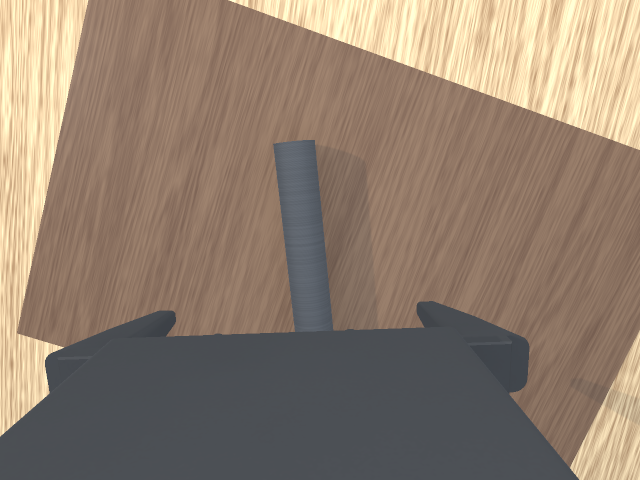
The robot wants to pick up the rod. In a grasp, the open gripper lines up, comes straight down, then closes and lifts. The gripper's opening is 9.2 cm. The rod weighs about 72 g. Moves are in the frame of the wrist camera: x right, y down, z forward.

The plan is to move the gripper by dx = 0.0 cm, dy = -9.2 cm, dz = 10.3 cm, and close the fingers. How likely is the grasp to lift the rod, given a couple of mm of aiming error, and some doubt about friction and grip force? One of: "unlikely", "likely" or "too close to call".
too close to call
